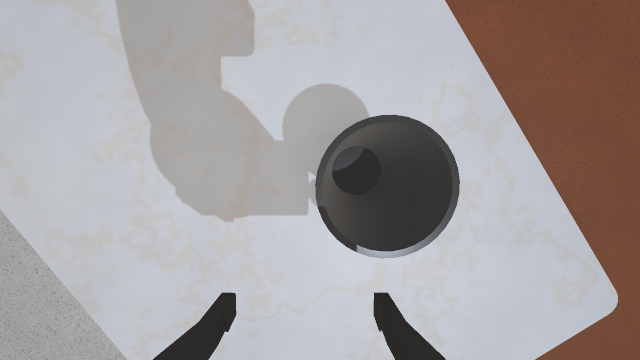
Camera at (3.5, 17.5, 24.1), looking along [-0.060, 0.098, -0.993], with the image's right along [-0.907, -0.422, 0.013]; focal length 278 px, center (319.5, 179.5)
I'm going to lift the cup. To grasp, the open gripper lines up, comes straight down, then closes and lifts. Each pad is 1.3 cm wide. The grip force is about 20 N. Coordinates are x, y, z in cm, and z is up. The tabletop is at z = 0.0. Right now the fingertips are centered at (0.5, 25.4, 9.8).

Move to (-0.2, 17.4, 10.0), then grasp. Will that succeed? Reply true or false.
true

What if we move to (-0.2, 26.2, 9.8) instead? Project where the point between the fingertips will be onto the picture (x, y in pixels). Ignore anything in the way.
(311, 321)

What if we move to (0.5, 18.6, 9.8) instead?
(359, 190)

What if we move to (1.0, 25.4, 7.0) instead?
(300, 276)

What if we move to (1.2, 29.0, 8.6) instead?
(271, 339)

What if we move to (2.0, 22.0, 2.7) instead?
(309, 208)

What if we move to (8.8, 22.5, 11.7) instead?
(163, 199)

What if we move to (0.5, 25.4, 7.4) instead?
(306, 282)
